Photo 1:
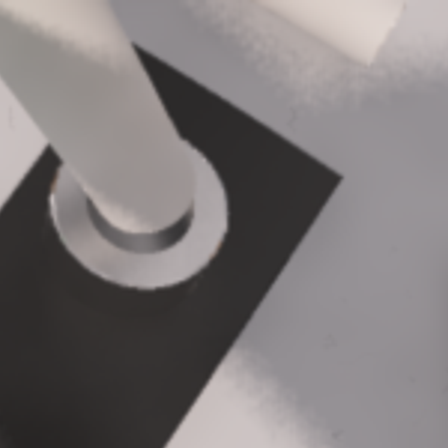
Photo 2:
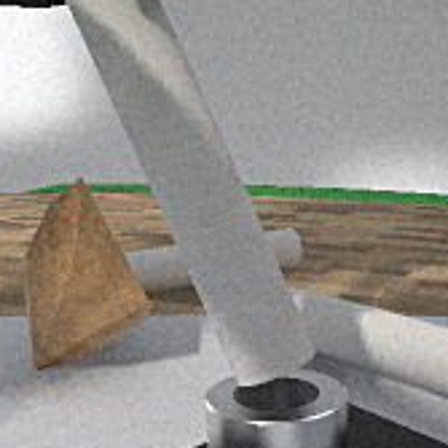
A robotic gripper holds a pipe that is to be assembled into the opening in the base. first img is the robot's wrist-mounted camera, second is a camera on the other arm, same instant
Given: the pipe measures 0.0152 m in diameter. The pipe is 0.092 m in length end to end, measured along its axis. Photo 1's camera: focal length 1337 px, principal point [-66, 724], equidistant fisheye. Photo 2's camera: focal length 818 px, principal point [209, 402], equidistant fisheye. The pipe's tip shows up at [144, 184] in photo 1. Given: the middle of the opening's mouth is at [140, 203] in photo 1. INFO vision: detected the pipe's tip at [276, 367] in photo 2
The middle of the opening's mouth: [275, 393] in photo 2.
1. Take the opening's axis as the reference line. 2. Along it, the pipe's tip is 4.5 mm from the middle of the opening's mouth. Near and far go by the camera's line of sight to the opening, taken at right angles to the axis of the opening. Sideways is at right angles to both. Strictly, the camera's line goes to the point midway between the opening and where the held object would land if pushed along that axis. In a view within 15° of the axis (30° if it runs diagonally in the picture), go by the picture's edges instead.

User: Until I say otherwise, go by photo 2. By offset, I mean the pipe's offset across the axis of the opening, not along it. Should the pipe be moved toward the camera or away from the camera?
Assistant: toward the camera

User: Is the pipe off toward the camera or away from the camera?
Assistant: away from the camera

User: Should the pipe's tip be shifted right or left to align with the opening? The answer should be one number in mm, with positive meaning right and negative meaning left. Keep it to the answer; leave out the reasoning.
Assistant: -0.3

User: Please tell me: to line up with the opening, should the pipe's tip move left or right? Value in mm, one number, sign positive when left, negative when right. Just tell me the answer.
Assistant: 0.3

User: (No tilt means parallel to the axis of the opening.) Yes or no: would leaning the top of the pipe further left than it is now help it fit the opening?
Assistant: no

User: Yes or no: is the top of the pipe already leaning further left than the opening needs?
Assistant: yes

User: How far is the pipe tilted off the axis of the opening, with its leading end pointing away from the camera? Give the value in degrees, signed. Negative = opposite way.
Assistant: -7

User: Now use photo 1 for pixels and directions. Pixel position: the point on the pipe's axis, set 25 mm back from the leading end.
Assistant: [99, 112]

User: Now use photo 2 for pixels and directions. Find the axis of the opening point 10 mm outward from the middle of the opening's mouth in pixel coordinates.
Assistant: [273, 341]

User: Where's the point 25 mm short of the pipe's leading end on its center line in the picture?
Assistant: [221, 240]

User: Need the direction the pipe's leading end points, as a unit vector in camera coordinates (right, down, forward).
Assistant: [0.40, 0.89, 0.22]

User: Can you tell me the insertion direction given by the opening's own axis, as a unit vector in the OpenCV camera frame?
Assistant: [0.07, 0.92, 0.38]

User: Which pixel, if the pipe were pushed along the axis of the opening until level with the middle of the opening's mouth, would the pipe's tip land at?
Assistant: [277, 390]

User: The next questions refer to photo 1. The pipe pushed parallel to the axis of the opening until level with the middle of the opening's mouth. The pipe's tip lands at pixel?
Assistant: [139, 196]
